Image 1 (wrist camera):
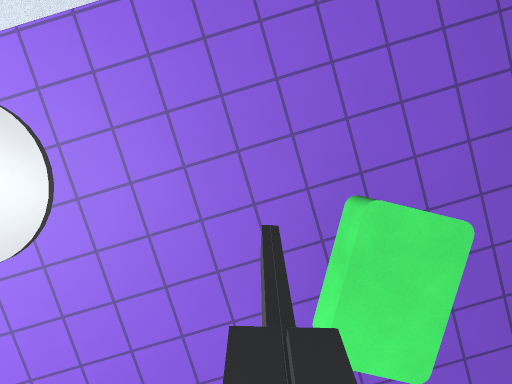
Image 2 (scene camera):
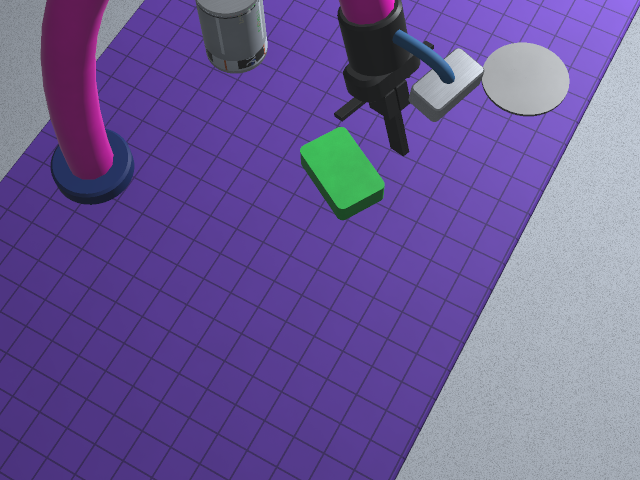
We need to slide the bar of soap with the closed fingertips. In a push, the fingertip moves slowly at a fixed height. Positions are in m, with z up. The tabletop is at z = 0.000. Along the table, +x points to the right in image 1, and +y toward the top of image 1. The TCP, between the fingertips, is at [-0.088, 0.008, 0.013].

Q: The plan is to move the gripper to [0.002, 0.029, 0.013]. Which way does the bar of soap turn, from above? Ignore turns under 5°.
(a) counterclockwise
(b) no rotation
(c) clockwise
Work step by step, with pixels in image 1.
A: The push goes from [269, 240] to [429, 204].
In image 1, it goes mostly right.
The center of mass is at [385, 283].
The push's line passes above the center of mass.
Pushing right, above the center of mass, turns it clockwise.
Answer: c

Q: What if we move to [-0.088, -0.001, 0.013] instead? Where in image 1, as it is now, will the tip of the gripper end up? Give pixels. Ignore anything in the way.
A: [268, 255]
